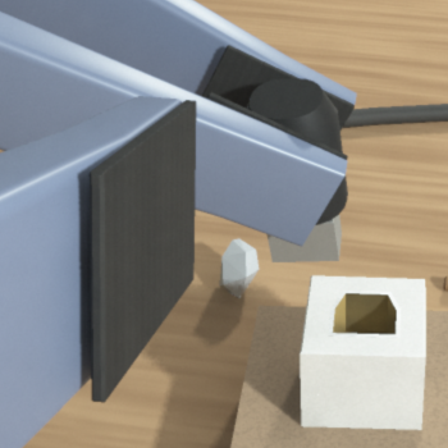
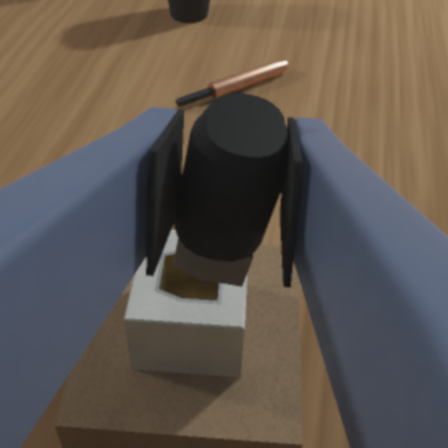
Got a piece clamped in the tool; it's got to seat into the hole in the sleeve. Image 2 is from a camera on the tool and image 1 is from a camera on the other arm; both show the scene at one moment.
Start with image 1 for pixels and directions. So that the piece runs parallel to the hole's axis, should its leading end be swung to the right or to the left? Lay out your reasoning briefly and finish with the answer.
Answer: Leading end at (308, 238)
30 mm back along its center line: (291, 130)
If it were straight, that would be at (307, 117)
The difference has a component of 15.1 px to the left
At about 5.03 px/mm, that's 15.1 / 5.03 = 3.0 mm
Its back end leans asin(3.0 / 30) = 6° that way, so its leading end points to the right
Answer: Left

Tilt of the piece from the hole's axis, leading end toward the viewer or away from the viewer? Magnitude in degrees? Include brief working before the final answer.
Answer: If it were straight, the piece would be seen about 54° from end-on
It's seen about 46° from end-on
Its back end leans 54 - 46 = 8° toward the viewer, so its leading end points away from the viewer
Answer: 8° away

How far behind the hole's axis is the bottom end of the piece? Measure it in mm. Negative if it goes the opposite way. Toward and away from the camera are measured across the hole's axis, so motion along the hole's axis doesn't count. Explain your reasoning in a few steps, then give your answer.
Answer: Image 1: leading end at (308, 238), hole at (365, 313)
Image 2: leading end at (210, 251), hole at (190, 274)
Let g be the gap along the axis, d the offset away from image 1's camera, and s the offset to the right in image 1
s ≈ -12.6 mm
In image 1 it looks 15.7 mm out along the axis: 0.77 g + 0.64 d + 0.02 s = 15.7
In image 2 it looks 4.2 mm across the axis (right is positive): -1.0 d + 0.07 s = 4.2
Solving: g = 24.9 mm, d = -5.1 mm
Answer: -5.1

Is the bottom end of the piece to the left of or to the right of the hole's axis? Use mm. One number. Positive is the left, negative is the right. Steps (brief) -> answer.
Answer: Leading end at (308, 238), hole at (365, 313)
Gap along the axis ≈ 24.9 mm
Pushed straight in, it lands at (310, 328)
Its miss has a component of 55.4 px to the left
Scale that way ≈ 4.38 px/mm
Offset = 55.4 / 4.38 = 12.6 mm
Answer: 12.6
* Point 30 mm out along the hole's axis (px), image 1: (367, 205)
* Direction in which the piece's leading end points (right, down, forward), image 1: [0.05, 0.77, 0.63]
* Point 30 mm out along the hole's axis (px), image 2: (188, 189)
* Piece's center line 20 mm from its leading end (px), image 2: (227, 191)
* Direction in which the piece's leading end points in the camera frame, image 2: [-0.18, 0.69, 0.70]
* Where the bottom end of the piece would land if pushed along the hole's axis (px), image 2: (210, 319)

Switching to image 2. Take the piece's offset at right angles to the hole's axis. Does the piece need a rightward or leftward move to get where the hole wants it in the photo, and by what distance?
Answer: Leftward, 4.5 mm

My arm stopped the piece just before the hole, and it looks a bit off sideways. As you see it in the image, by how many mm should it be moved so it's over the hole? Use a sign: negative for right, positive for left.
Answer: +4.5 mm

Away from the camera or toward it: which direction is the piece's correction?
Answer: Away from the camera.

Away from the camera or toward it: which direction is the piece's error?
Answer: Toward the camera.
